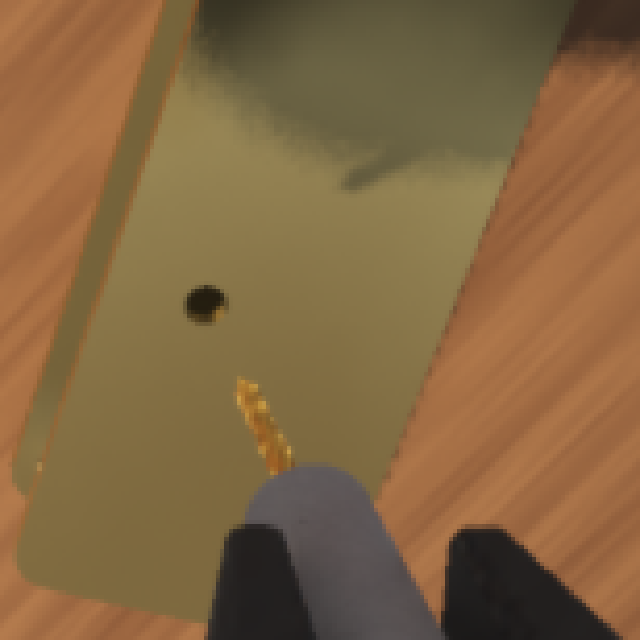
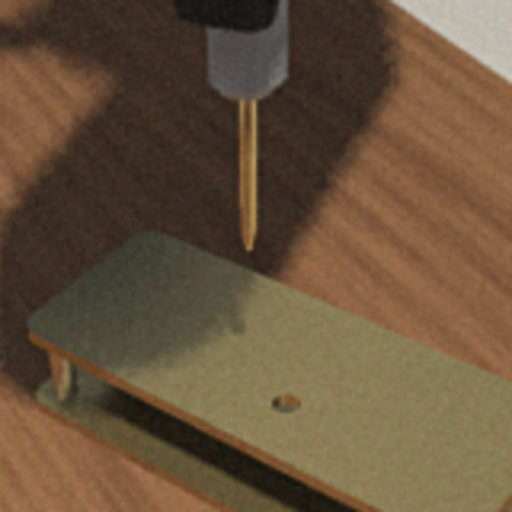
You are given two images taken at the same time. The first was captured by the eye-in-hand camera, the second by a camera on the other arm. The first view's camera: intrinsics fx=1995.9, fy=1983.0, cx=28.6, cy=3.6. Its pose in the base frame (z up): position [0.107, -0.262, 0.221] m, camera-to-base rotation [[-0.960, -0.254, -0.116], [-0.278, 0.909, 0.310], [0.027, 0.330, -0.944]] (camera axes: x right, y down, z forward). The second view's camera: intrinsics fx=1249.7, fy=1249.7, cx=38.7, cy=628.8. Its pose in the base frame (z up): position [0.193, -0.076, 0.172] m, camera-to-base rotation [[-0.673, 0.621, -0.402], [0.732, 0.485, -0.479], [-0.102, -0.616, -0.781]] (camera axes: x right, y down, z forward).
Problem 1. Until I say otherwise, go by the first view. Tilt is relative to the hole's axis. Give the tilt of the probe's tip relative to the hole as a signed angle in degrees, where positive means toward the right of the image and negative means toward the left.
-5°
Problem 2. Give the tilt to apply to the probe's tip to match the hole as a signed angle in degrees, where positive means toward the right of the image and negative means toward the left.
+5°
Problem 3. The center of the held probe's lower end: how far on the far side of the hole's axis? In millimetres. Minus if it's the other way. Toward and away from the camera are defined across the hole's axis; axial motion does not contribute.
-7.4
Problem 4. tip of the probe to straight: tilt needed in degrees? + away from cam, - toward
-3°
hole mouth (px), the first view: [206, 305]
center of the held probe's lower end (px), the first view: [240, 378]
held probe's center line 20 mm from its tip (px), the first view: [288, 480]
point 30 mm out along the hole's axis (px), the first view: [240, 450]
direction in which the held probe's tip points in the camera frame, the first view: [-0.11, -0.26, 0.96]
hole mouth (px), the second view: [286, 403]
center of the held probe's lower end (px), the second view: [248, 251]
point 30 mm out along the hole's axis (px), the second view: [296, 256]
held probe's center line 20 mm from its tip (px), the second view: [247, 126]
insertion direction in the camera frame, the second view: [0.10, 0.62, 0.78]
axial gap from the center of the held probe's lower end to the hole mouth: 29.4 mm
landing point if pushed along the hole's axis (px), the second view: [243, 394]
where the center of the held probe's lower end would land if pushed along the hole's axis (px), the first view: [206, 243]
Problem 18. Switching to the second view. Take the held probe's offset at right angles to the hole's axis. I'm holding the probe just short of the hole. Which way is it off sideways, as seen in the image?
Left.
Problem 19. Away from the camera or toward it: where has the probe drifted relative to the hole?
Away from it
